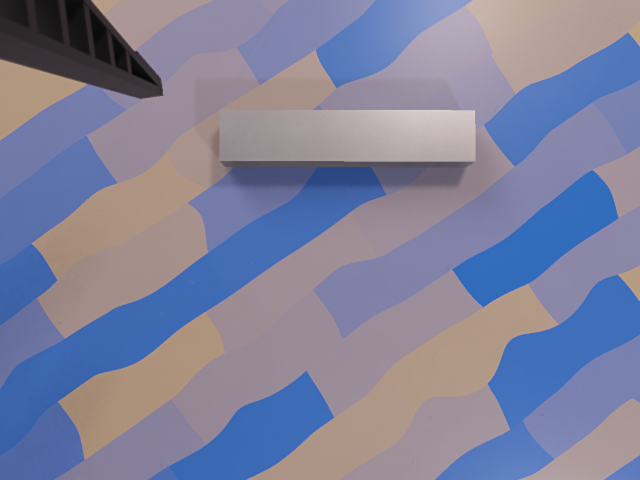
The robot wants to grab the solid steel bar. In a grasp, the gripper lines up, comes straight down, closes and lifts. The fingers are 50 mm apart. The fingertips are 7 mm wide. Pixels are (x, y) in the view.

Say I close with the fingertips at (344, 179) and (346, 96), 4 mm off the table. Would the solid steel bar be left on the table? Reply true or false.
false
